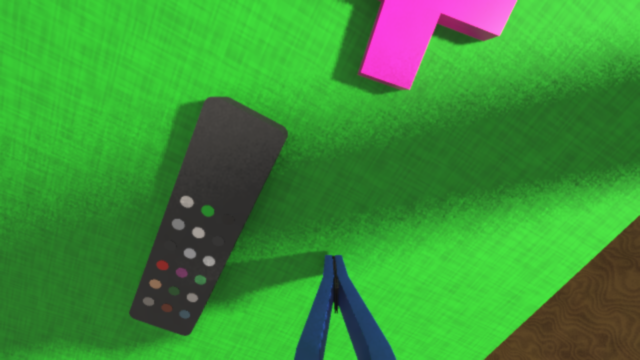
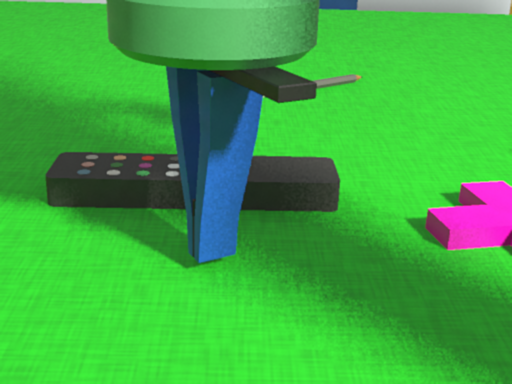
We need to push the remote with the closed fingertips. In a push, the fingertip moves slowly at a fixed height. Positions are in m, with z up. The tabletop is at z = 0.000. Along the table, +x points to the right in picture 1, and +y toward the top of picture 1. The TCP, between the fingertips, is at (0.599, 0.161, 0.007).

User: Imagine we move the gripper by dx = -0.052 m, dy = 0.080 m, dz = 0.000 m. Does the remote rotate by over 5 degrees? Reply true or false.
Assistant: true

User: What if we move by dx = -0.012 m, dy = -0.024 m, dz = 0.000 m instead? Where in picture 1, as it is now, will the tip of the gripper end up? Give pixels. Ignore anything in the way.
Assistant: (316, 295)

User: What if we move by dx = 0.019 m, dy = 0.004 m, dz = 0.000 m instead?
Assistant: (361, 261)
